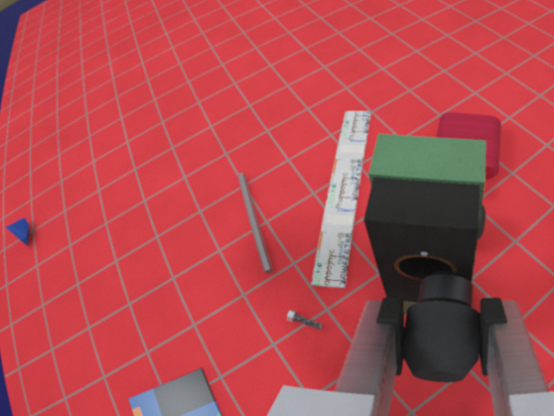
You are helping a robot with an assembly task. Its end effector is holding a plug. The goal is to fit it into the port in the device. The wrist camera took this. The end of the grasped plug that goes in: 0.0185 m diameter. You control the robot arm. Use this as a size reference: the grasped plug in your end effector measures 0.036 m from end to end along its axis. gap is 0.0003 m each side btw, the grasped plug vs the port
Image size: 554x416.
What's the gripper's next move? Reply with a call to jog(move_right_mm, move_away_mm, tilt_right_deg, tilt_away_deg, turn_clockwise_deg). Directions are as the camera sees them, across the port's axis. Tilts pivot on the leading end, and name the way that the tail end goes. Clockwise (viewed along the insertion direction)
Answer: jog(-8.0, -3.0, 0, 2, 0)
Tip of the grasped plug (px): (447, 279)
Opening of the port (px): (425, 268)
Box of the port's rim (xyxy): [398, 256, 452, 279]
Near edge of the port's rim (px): (426, 257)
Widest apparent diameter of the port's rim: 55 px
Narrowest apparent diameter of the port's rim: 22 px
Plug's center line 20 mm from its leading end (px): (442, 331)
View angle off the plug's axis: 64 degrees
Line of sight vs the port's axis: 65 degrees
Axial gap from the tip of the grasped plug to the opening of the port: 1.8 mm
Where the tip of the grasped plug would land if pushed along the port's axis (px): (447, 274)
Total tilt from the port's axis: 2 degrees
